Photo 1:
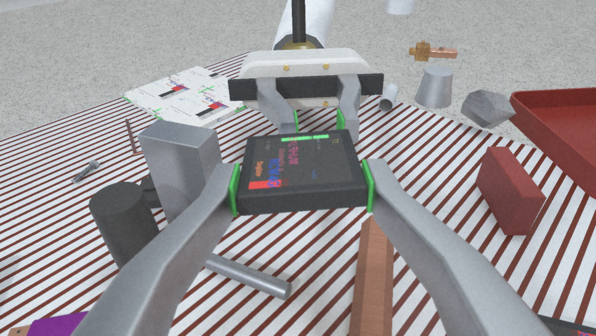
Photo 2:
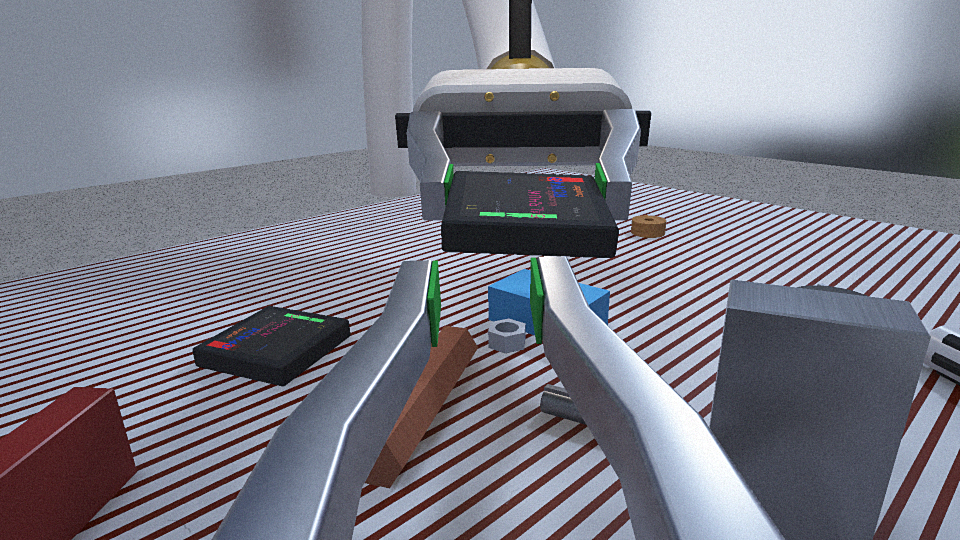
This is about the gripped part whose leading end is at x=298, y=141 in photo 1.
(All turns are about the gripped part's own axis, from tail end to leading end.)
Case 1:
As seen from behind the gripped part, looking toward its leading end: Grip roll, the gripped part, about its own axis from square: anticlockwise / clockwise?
anticlockwise

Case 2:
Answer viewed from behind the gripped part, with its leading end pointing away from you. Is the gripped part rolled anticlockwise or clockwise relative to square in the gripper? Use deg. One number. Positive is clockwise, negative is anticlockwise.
-3

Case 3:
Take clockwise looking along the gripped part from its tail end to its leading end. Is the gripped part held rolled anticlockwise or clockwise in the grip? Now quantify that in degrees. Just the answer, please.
anticlockwise, 3°

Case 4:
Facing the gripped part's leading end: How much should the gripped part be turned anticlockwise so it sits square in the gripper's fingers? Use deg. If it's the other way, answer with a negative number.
3
